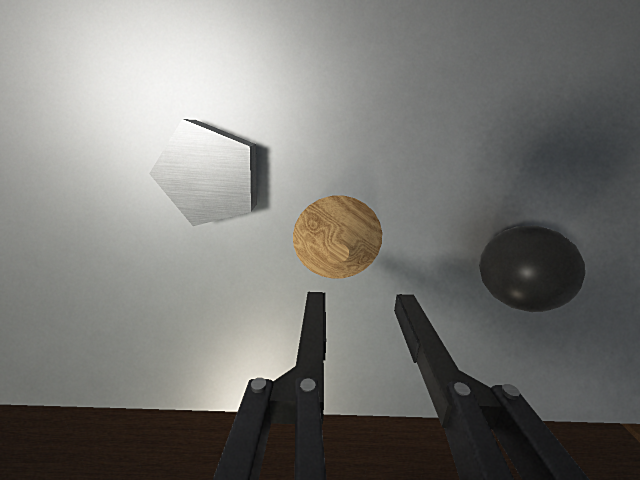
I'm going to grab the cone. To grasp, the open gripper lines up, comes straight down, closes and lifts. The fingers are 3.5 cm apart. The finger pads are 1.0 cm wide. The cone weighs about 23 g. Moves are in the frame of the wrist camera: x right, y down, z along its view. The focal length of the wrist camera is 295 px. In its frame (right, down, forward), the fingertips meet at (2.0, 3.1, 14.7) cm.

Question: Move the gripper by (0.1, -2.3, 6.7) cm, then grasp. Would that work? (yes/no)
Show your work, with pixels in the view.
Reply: Open fingertips: (325, 250) and (373, 251)
Their height above the table: 1.4 cm
Way in: a finger hits the cone at (325, 250).
Answer: no

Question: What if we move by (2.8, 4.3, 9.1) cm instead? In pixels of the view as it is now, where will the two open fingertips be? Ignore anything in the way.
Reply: (358, 330) and (401, 331)

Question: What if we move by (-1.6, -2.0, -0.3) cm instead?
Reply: (291, 260) and (363, 262)

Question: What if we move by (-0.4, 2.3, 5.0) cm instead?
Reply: (317, 319) and (370, 320)

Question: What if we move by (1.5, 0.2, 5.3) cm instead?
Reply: (345, 287) and (396, 289)
